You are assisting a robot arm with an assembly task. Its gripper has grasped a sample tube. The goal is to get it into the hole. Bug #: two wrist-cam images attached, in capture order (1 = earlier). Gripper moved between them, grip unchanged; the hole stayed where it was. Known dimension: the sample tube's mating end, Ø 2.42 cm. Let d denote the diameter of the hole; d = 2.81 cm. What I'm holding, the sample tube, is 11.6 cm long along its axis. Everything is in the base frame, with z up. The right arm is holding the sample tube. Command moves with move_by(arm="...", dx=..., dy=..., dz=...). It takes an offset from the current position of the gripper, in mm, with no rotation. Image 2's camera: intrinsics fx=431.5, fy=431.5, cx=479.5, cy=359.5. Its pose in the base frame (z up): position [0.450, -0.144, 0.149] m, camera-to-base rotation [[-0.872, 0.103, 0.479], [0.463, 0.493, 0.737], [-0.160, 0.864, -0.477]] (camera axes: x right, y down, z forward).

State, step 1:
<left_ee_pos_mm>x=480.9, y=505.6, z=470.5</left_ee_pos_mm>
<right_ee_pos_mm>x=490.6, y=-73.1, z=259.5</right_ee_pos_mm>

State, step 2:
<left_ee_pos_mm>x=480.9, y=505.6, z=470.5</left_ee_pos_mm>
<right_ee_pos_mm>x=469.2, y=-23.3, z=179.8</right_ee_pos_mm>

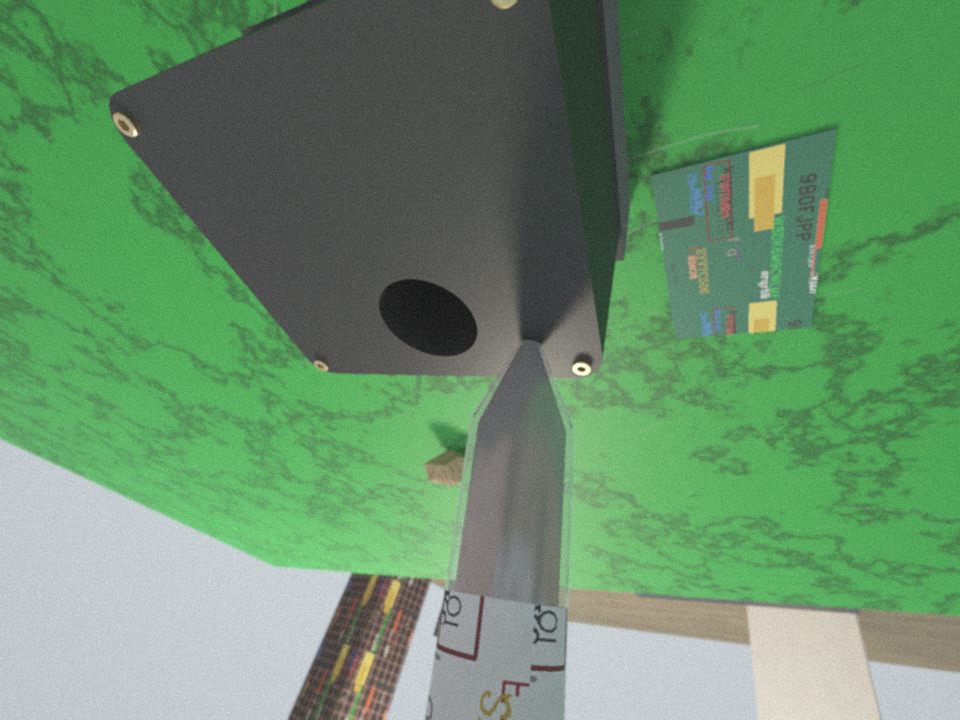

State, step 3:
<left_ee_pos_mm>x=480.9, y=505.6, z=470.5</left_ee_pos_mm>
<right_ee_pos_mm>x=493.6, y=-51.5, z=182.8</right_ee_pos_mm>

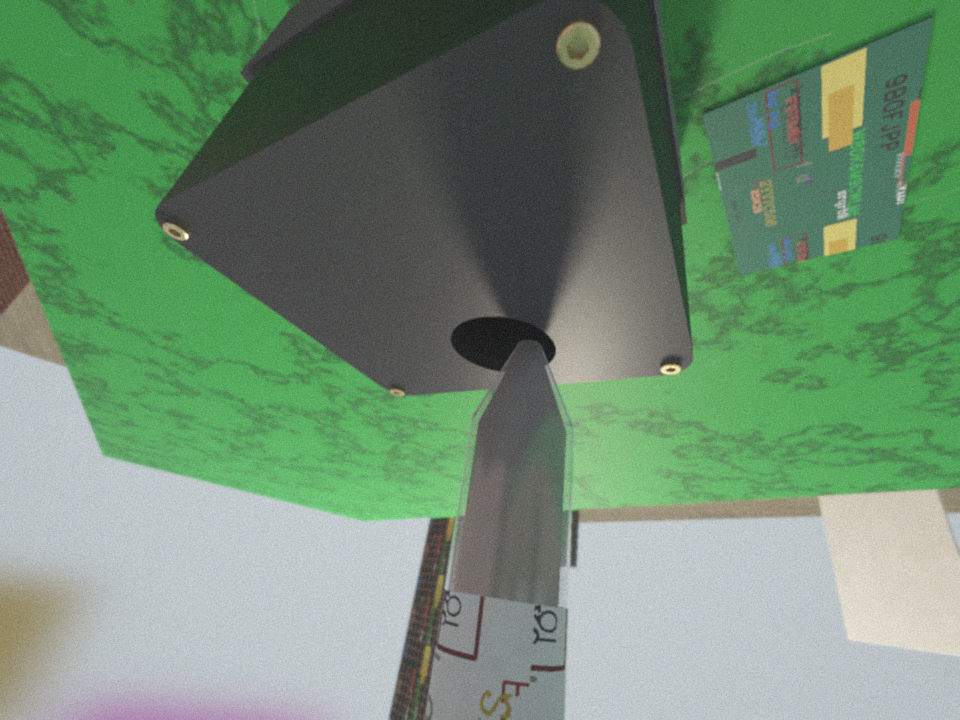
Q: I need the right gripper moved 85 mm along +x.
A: move_by(arm="right", dx=85.0, dy=0.0, dz=0.0)
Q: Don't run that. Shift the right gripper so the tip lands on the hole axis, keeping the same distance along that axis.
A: move_by(arm="right", dx=7.5, dy=-0.5, dz=0.0)
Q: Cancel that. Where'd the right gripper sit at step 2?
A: x=469.2, y=-23.3, z=179.8
